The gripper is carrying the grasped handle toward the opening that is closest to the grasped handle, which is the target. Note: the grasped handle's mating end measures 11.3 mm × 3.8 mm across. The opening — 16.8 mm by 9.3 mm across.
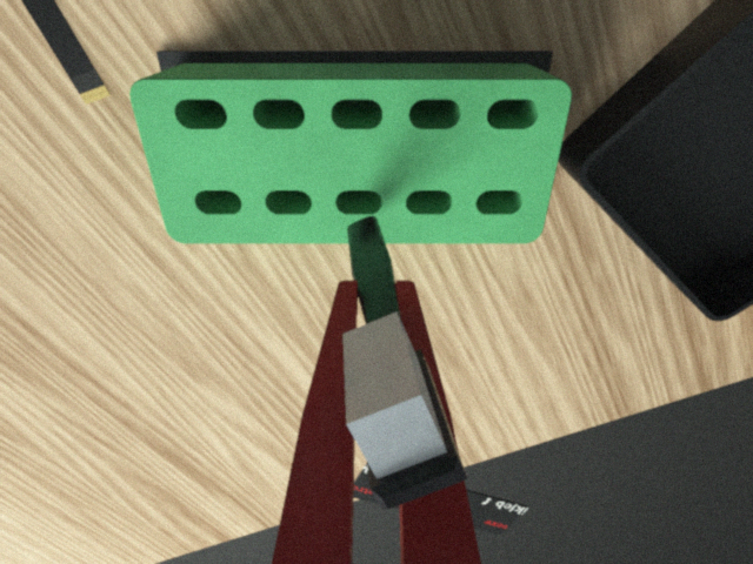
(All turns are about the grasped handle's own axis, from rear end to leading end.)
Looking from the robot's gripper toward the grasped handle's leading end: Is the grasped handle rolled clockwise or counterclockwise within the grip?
counterclockwise

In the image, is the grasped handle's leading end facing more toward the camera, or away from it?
away
